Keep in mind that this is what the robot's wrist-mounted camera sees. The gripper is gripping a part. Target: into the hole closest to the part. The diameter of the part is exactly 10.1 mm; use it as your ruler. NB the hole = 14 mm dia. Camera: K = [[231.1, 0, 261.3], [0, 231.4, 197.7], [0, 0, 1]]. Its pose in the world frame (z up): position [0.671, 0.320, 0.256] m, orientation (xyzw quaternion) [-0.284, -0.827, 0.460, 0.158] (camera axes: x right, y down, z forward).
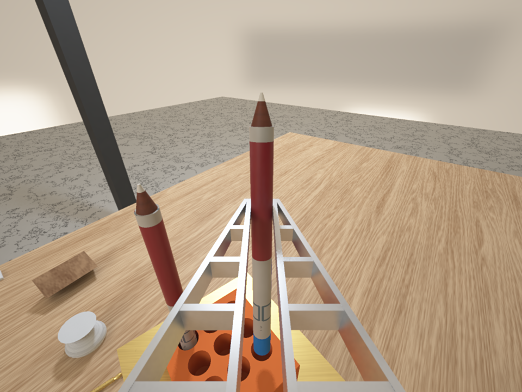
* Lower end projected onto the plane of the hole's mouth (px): (262, 358)
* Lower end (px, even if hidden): (262, 348)
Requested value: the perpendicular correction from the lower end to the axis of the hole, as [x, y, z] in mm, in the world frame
[-3.1, -4.4, 0.0]
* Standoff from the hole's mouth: 13 mm
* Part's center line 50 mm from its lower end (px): (261, 280)
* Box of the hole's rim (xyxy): [250, 337, 272, 361]
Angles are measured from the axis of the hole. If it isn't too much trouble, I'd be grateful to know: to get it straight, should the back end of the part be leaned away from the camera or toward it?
Toward
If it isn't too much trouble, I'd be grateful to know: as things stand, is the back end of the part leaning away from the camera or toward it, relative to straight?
Away
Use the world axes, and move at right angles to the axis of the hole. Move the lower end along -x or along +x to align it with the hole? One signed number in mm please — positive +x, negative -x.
-3
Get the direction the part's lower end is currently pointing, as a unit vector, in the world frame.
[0.12, 0.15, -0.98]
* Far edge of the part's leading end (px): (262, 341)
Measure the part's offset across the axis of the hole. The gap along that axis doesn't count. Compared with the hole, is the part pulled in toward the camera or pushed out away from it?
Pulled in
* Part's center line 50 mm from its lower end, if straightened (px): (262, 295)
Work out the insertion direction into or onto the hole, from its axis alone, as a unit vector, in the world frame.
[0.00, 0.00, -1.00]
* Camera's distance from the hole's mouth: 17.9 cm
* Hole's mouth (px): (261, 349)
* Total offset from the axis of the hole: 5 mm
